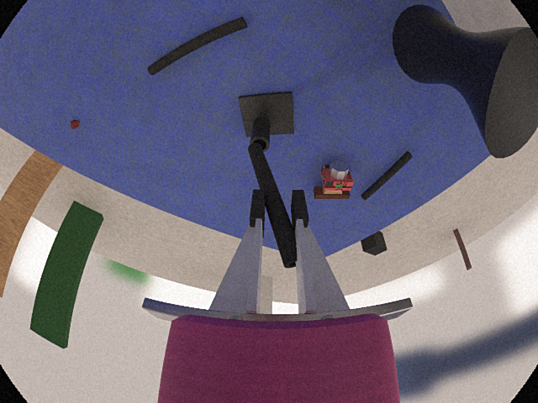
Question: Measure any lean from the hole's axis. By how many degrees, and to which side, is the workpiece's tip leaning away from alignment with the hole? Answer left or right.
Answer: 15 degrees, left
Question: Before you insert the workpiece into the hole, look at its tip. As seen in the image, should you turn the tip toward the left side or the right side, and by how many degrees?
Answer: The right side, 15 degrees
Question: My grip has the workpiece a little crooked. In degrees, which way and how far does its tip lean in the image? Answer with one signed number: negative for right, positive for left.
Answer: 15°
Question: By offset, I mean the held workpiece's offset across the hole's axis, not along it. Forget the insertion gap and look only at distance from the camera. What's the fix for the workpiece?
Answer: Move it away from the camera.
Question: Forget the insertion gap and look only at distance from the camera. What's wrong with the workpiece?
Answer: Too close to the camera.
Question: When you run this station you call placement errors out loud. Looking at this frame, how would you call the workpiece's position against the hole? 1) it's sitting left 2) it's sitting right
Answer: 1
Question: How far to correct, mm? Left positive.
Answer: -4 mm
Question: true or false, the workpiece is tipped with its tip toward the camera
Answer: false
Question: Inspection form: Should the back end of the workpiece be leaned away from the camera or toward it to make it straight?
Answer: The back end should be leaned 3° away from the camera.
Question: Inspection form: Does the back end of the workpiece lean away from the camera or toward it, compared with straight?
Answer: The back end leans 3° toward the camera.
